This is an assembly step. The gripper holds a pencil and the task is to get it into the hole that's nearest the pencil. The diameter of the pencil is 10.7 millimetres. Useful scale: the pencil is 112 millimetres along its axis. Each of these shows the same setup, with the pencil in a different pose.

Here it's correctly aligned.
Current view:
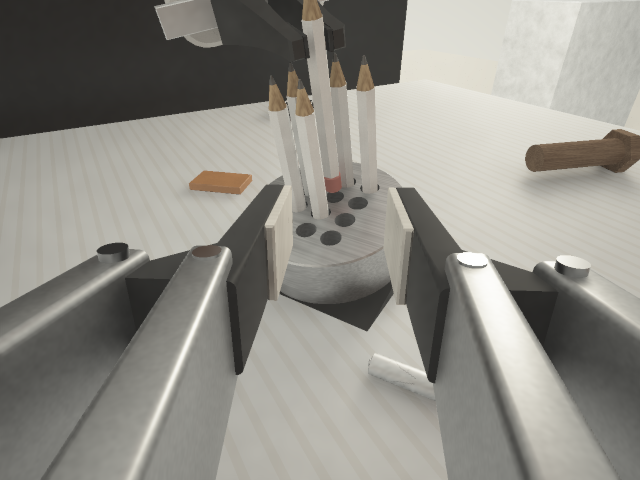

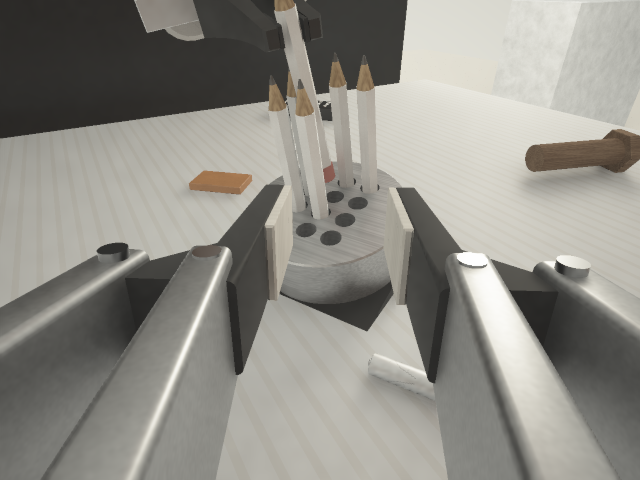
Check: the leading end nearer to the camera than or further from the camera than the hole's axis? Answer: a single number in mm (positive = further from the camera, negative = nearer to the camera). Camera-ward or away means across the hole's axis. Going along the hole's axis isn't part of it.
3.2
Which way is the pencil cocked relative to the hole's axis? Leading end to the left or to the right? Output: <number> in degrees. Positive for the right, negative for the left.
5
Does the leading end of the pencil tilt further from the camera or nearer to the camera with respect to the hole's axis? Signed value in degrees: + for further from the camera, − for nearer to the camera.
2
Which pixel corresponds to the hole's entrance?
(334, 196)
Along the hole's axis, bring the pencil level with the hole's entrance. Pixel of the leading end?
(329, 194)
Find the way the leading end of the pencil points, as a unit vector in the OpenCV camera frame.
[0.20, 0.68, 0.70]
